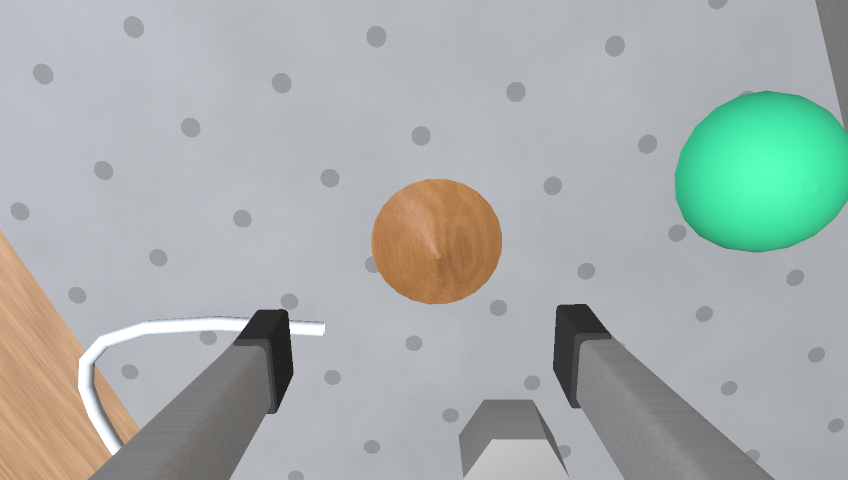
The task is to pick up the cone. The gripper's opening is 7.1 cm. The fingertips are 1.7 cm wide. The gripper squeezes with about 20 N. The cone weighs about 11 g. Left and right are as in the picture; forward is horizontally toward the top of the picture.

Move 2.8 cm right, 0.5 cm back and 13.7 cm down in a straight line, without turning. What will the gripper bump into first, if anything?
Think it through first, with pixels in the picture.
Path of the gripper's tip: [422, 340] to [473, 228]
Height above the table: 10.3 cm to -3.4 cm
After 10.1 cm, a finger hits the cone at [385, 253].
Answer: The cone
